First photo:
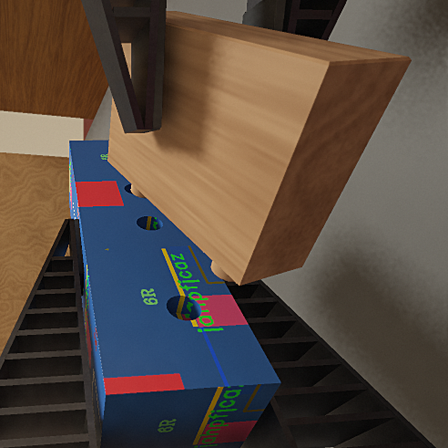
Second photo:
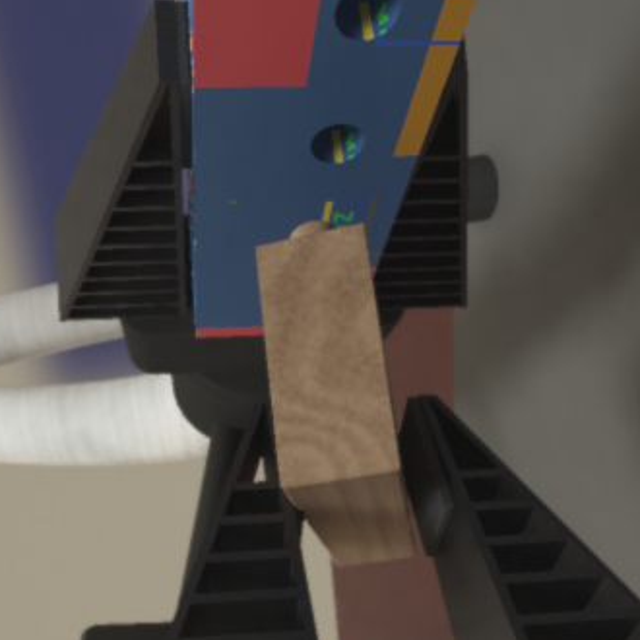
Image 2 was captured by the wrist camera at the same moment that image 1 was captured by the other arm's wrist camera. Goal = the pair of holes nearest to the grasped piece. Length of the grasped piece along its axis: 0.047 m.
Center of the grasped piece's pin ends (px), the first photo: [180, 226]
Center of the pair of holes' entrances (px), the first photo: [164, 259]
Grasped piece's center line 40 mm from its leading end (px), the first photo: [217, 68]
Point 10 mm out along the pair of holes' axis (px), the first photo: [169, 233]
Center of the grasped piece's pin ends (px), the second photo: [331, 295]
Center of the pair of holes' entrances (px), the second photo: [319, 220]
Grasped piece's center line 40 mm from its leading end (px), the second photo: [357, 489]
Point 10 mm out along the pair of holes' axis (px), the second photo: [324, 265]
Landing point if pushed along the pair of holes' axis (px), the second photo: [323, 231]
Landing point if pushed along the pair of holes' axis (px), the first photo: [171, 266]

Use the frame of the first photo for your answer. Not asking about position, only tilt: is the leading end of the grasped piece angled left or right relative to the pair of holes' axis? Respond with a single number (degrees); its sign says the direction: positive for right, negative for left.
-1

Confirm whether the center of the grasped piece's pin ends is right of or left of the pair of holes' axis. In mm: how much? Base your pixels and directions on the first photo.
Right, 2 mm

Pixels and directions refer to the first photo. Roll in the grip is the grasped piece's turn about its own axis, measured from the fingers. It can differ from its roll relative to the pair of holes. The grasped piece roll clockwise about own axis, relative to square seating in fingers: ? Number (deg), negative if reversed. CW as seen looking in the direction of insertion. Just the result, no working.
-17

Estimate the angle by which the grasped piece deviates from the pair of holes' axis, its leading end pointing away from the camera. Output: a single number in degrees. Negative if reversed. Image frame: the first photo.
0

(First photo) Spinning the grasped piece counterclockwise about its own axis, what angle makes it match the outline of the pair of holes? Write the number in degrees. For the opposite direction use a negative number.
-17

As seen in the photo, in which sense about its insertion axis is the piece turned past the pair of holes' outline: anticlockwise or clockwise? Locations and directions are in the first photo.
anticlockwise

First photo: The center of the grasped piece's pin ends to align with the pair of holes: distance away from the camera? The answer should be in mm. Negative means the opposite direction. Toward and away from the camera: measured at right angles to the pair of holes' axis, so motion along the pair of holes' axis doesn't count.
3

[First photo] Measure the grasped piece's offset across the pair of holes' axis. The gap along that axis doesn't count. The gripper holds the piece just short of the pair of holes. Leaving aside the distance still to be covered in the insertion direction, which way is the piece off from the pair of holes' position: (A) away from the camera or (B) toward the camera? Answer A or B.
B
